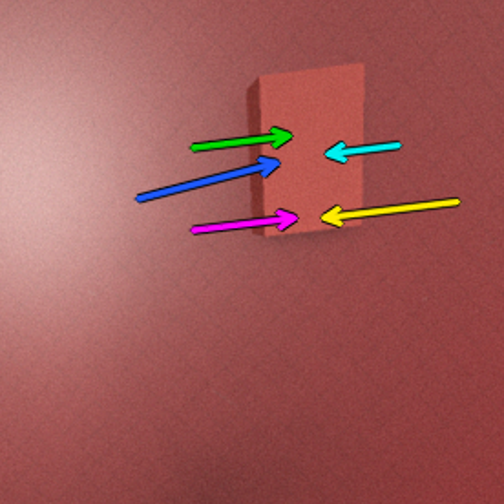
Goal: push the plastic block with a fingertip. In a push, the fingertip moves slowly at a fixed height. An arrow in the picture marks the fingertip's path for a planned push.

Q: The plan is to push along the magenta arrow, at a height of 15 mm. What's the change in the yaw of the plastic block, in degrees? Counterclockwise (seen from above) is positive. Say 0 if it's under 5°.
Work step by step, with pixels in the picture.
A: The push goes from [194, 230] to [294, 218].
In the picture, it goes mostly right.
The center of mass is at [303, 156]. Projected to the push's height, it's at [307, 155].
The push's line passes below the center of mass.
Pushing right, below the center of mass, turns it counterclockwise.
Answer: 30
